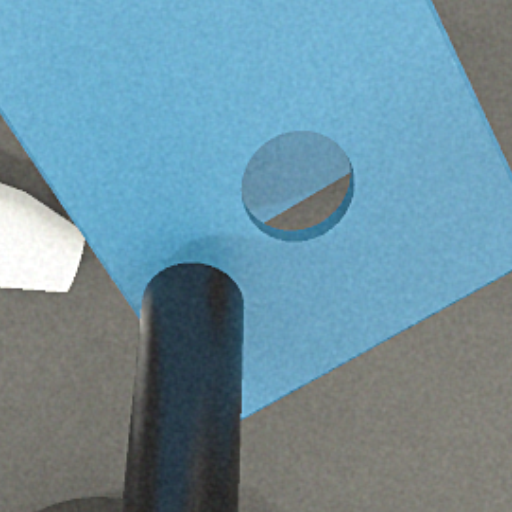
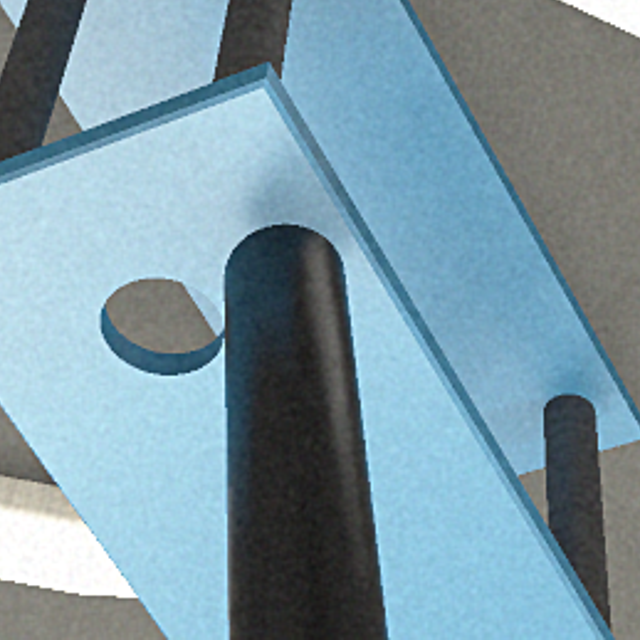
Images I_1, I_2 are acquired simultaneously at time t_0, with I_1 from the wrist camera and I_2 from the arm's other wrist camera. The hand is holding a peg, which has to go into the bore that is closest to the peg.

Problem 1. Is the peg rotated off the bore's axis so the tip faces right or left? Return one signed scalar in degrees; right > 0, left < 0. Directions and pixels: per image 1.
8
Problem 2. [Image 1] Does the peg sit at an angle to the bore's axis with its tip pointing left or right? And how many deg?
right, 8°
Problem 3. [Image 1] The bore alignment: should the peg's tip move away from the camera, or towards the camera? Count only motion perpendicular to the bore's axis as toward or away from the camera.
towards
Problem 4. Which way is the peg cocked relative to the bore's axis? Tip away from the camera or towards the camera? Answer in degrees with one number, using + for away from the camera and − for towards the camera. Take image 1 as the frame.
-8
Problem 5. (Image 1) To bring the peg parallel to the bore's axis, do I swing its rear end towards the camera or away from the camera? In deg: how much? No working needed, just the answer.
towards, 8°
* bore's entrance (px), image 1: (298, 187)
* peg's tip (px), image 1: (193, 306)
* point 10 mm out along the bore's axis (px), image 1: (313, 238)
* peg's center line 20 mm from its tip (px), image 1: (182, 468)
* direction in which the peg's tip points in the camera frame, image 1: [0.03, -0.75, 0.66]
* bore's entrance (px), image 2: (162, 327)
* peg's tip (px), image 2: (284, 278)
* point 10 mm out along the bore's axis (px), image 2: (142, 426)
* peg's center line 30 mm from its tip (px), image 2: (303, 562)
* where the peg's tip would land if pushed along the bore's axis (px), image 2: (288, 248)
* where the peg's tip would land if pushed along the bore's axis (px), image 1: (190, 289)
